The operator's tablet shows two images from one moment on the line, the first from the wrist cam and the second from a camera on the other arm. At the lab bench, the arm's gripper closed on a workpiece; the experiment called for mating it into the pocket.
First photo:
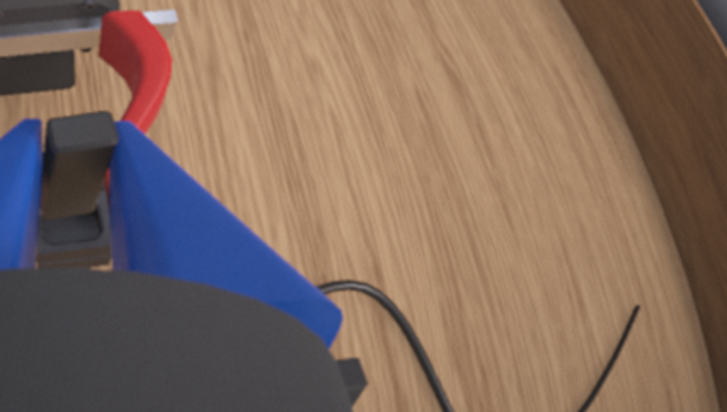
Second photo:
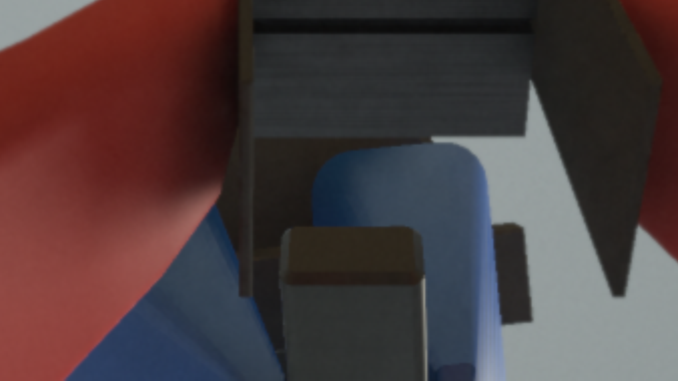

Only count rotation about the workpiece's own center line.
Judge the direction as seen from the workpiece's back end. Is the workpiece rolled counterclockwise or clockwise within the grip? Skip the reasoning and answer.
counterclockwise
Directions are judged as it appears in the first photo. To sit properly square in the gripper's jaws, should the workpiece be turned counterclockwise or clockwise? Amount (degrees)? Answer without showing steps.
14° clockwise
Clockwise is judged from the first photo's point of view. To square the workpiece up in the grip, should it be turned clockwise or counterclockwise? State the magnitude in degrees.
14° clockwise
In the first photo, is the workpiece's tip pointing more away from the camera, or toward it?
away
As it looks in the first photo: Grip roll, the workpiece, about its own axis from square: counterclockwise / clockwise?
counterclockwise
